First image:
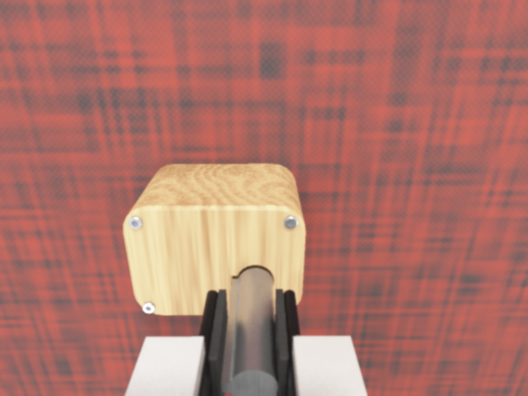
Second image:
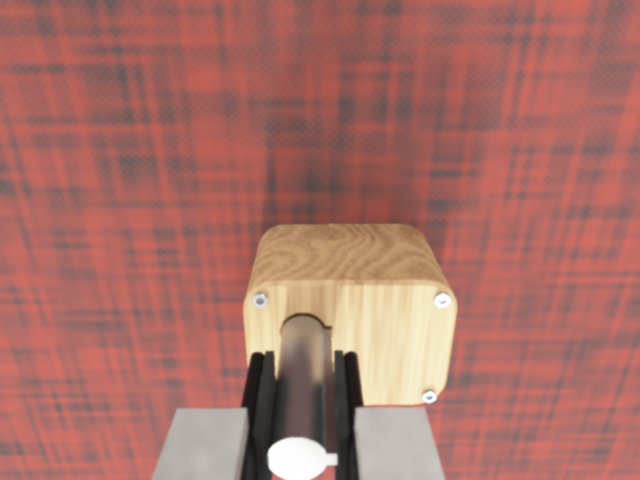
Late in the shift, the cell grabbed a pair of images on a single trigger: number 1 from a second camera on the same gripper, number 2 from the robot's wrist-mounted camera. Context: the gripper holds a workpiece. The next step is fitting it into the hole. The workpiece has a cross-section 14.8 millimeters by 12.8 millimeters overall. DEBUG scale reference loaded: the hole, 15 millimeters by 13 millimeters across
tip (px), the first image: (255, 282)
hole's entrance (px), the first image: (255, 280)
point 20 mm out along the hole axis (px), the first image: (254, 319)
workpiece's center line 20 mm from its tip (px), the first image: (254, 321)
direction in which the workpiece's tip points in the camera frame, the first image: [-0.01, -0.42, 0.91]
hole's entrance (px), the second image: (303, 331)
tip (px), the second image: (302, 334)
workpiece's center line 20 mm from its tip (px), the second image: (300, 380)
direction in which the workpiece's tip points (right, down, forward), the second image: [-0.01, -0.42, 0.91]
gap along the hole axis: 1 mm
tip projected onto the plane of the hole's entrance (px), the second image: (303, 331)
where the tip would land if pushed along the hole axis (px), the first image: (255, 280)
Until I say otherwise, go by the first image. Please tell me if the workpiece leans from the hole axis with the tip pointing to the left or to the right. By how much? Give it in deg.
0°
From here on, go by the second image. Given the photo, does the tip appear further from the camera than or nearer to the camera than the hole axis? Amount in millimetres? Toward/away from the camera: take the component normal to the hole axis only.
0 mm
